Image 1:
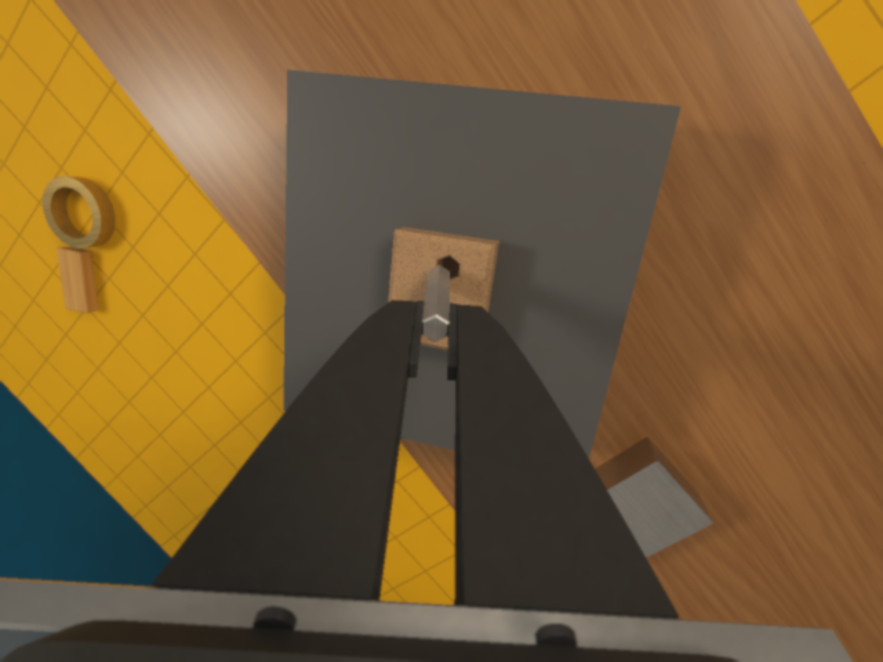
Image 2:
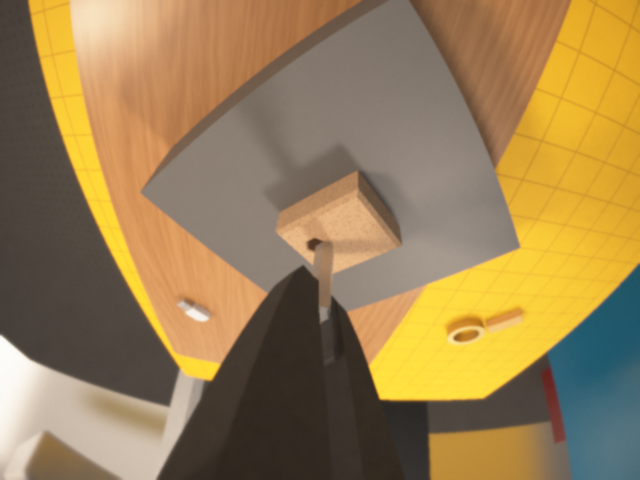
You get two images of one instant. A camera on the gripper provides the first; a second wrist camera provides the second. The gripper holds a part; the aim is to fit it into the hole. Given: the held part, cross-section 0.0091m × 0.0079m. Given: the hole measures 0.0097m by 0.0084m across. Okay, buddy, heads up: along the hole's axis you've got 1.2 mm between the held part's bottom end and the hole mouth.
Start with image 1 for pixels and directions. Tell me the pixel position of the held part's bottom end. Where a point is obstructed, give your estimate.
(438, 276)
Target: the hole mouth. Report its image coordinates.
(447, 268)
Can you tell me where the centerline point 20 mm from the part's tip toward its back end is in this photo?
(437, 297)
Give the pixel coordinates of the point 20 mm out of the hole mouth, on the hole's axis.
(435, 278)
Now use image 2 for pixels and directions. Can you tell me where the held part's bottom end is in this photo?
(325, 249)
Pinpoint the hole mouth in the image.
(316, 246)
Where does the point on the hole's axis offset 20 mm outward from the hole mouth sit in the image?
(312, 281)
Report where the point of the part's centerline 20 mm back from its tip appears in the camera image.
(322, 275)
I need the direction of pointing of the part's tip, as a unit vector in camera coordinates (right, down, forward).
[0.07, -0.51, 0.86]
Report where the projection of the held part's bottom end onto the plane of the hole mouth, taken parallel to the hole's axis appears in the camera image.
(325, 247)
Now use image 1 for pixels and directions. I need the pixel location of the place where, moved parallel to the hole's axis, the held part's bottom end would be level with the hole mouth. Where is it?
(439, 275)
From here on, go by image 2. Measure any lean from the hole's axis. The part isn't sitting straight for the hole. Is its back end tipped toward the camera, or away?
Toward
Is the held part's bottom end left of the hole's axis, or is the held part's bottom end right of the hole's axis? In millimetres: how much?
Right, 4.2 mm
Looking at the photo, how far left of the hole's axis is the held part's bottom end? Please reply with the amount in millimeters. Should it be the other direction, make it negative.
-4.2
